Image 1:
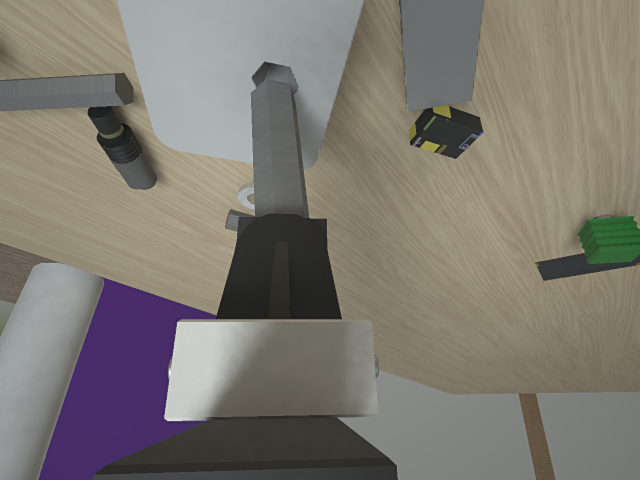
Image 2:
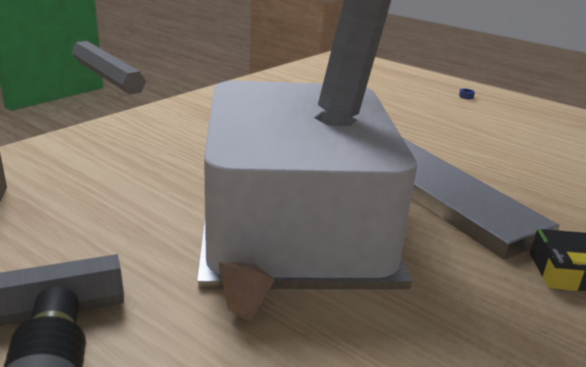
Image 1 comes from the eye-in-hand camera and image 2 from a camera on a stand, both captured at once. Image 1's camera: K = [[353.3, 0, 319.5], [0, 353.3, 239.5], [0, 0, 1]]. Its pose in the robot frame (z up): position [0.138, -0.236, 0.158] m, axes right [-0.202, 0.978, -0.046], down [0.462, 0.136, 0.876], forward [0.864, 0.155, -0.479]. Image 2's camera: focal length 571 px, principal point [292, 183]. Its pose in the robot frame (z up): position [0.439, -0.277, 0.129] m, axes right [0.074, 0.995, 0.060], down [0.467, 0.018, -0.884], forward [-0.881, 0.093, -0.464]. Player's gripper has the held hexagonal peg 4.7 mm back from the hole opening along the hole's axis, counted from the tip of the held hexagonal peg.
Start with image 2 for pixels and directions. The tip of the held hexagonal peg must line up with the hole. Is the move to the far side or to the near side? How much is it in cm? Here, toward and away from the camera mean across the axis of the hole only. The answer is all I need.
0.25 cm to the far side

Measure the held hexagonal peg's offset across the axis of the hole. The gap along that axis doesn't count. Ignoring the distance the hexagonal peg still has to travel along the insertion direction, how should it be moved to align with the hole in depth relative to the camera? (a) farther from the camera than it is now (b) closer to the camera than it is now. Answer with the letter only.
a

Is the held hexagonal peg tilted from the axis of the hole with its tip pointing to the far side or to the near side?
near side

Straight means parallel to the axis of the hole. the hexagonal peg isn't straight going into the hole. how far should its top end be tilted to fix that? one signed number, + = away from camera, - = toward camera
-3°

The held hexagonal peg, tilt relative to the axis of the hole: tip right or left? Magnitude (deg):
9 degrees left

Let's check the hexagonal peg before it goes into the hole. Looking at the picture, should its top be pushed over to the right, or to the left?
Left

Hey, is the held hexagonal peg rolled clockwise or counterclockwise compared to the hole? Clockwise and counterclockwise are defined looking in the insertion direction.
clockwise
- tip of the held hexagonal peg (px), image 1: [273, 97]
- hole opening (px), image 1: [275, 83]
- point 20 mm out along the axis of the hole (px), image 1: [269, 122]
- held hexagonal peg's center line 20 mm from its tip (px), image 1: [276, 138]
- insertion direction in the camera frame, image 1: [0.05, -0.88, 0.48]
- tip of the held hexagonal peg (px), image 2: [338, 109]
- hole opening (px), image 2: [335, 118]
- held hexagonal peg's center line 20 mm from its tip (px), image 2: [351, 60]
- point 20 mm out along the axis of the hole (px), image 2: [340, 69]
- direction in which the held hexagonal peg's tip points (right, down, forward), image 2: [-0.22, 0.88, 0.43]
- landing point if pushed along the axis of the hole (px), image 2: [337, 120]
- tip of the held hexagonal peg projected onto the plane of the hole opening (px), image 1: [275, 89]
